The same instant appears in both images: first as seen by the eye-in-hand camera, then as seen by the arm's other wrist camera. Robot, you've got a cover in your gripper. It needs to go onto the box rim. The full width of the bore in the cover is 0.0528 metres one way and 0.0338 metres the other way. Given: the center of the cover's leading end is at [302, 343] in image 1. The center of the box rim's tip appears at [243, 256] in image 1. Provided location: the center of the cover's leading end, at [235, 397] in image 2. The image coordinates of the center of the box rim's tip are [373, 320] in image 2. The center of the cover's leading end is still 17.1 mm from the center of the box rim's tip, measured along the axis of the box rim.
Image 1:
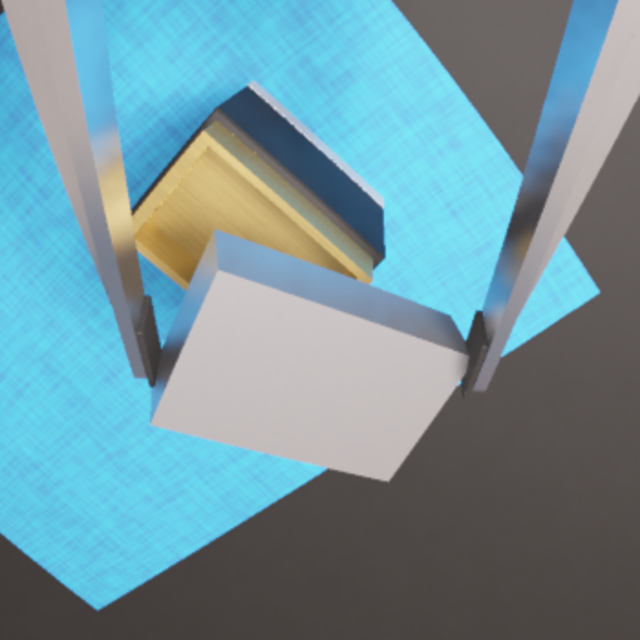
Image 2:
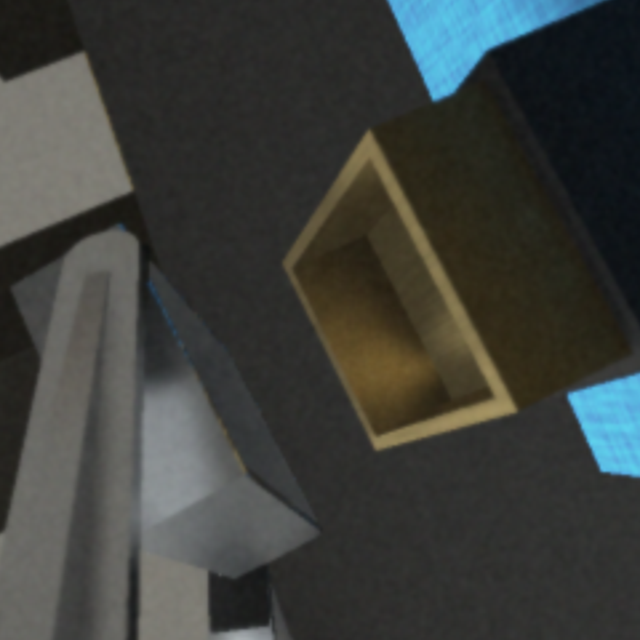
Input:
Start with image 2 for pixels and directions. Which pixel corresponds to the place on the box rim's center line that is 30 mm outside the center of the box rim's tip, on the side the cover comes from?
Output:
[161, 418]
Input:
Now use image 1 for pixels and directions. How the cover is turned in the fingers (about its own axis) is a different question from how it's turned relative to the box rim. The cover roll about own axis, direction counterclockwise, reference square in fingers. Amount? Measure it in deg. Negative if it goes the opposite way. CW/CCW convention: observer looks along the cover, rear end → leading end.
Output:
-24
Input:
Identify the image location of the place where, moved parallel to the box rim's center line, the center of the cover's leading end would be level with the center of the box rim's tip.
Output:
[308, 310]
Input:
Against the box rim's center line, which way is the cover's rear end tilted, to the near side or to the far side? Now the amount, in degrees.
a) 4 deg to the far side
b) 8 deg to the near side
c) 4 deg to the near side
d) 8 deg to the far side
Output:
a
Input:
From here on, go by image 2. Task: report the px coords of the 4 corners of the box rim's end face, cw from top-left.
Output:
[368, 128], [517, 411], [376, 450], [282, 262]
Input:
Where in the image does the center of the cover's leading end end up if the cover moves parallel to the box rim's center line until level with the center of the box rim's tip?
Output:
[337, 350]
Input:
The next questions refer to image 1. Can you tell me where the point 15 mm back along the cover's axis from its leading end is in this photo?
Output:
[313, 386]
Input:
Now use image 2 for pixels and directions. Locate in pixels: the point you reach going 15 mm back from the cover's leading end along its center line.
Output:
[147, 447]
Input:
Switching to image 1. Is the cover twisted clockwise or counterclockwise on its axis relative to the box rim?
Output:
Counterclockwise
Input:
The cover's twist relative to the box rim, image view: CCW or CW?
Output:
CCW
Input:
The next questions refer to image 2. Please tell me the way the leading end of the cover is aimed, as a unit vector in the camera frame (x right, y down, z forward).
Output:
[0.87, -0.49, -0.09]
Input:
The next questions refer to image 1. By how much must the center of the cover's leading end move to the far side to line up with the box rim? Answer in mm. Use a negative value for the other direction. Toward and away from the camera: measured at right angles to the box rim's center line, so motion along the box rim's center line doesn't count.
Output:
-8.1
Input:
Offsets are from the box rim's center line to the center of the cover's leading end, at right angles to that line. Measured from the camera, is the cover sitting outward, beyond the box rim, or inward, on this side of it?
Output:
Outward
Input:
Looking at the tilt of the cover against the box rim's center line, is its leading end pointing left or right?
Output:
Left
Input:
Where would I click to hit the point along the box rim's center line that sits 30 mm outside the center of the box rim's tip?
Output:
[218, 310]
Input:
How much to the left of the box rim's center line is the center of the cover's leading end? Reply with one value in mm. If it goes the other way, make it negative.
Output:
-18.3
